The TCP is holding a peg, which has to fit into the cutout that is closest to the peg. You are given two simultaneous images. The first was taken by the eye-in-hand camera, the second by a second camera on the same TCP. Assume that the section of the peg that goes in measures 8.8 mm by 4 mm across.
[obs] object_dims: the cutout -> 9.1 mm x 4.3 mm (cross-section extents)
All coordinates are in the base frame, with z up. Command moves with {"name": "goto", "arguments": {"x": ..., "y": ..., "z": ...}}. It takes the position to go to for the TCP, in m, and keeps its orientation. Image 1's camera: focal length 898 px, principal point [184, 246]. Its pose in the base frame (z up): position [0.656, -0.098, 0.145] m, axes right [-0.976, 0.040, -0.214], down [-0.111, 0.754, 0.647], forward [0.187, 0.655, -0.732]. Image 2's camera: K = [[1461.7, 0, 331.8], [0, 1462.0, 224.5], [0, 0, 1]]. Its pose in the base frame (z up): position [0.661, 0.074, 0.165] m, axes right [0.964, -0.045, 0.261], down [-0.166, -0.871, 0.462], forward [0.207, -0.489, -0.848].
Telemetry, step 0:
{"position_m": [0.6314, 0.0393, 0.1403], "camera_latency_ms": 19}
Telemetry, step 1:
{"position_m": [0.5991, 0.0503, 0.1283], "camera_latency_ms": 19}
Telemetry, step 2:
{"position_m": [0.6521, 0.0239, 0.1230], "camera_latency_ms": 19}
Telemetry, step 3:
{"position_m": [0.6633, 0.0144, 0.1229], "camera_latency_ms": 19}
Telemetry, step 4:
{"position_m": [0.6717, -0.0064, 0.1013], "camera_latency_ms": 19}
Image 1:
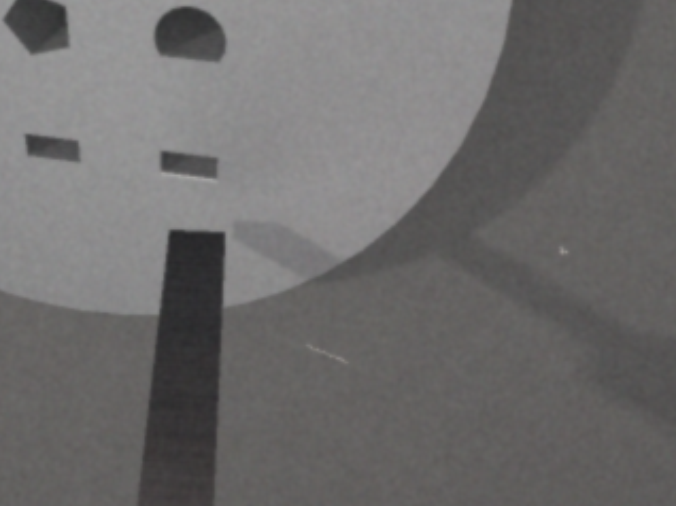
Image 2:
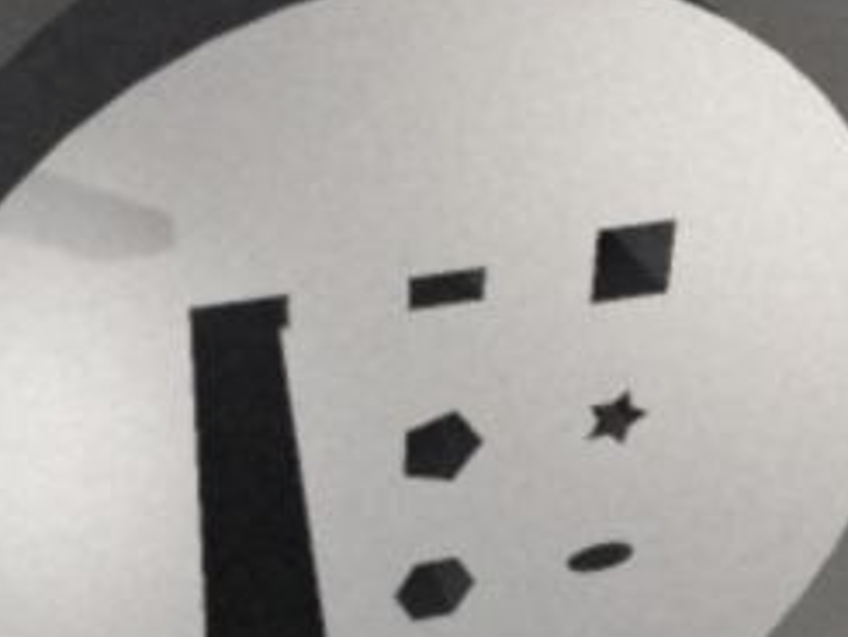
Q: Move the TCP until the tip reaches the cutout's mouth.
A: {"name": "goto", "arguments": {"x": 0.6749, "y": -0.0130, "z": 0.0913}}

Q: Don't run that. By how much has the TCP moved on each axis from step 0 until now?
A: [0.0403, -0.0457, -0.0390]

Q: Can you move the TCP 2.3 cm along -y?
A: {"name": "goto", "arguments": {"x": 0.6717, "y": -0.0294, "z": 0.1013}}

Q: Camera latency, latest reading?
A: 19 ms
